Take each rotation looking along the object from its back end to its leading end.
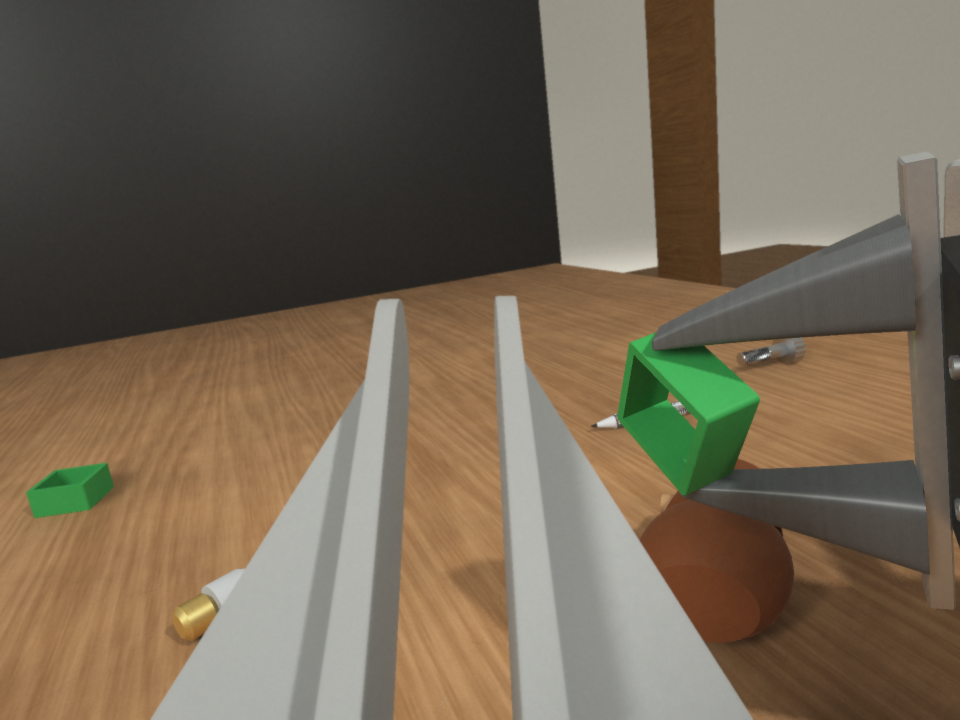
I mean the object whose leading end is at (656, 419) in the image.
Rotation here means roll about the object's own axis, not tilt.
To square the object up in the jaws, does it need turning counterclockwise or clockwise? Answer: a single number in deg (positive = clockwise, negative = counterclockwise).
29

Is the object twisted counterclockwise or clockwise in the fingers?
Counterclockwise
